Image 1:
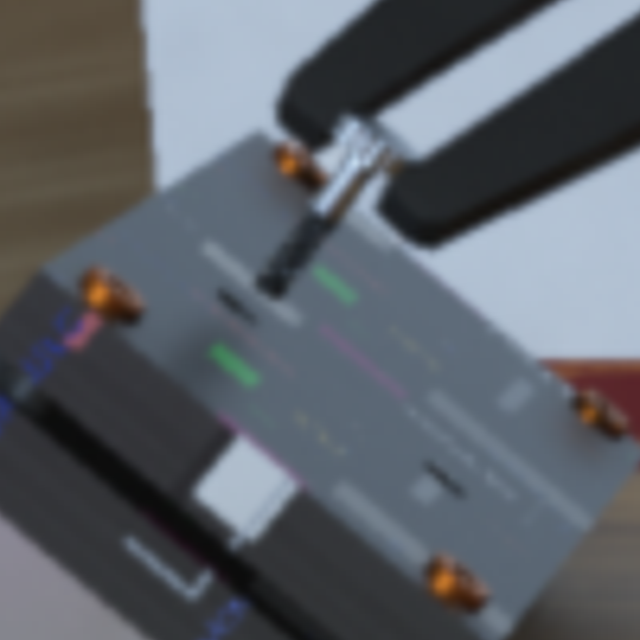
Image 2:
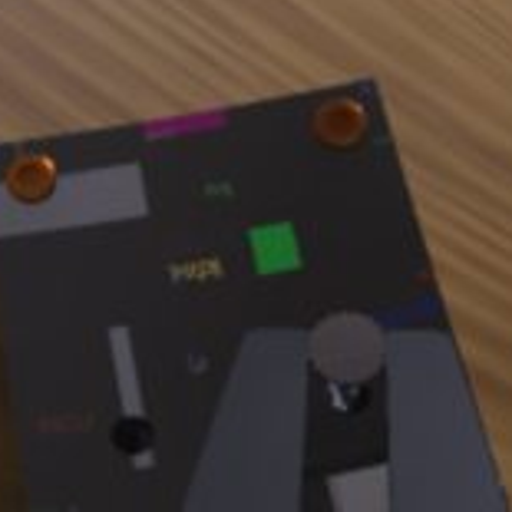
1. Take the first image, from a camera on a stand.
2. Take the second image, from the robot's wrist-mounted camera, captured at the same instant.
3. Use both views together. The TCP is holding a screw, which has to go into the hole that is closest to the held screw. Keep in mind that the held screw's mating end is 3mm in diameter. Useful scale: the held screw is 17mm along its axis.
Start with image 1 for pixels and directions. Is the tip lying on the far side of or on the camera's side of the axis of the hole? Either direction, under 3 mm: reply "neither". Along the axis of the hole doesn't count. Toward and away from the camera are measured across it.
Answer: neither
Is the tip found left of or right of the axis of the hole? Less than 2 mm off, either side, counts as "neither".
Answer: neither
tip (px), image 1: (265, 292)
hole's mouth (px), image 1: (237, 306)
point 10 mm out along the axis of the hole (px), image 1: (313, 215)
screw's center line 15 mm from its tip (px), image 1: (372, 149)
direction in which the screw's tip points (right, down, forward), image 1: [-0.55, 0.76, 0.34]
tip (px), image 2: (341, 395)
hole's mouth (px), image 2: (349, 394)
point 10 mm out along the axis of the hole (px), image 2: (350, 371)
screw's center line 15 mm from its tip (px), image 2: (347, 352)
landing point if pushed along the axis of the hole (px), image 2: (341, 401)
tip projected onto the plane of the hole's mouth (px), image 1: (247, 314)
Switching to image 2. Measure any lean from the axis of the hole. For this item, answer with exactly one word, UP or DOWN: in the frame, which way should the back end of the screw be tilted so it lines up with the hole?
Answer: DOWN
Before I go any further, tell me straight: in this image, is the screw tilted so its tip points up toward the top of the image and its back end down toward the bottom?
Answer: No
